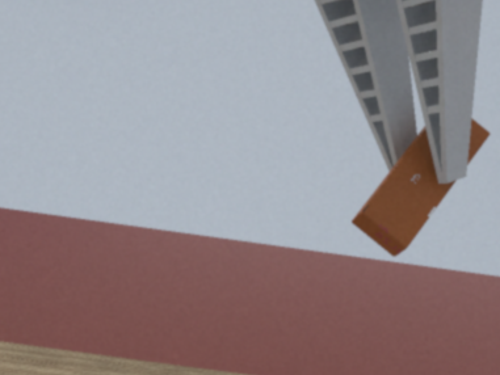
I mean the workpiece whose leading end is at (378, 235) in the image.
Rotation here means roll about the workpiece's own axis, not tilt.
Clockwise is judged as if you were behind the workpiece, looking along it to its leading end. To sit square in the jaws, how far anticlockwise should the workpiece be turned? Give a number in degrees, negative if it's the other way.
+27
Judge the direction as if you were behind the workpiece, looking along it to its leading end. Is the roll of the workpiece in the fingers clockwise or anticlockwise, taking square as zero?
clockwise
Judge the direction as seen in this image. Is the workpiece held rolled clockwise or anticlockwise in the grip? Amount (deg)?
27° anticlockwise
